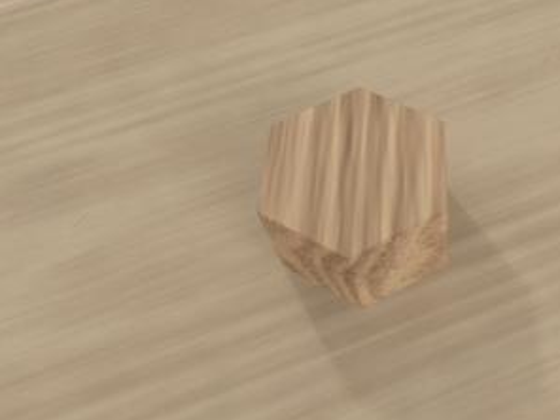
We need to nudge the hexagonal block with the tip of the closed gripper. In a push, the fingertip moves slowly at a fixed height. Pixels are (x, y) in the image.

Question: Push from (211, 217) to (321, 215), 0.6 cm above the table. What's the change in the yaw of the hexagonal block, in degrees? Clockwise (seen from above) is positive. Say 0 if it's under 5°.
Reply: 0
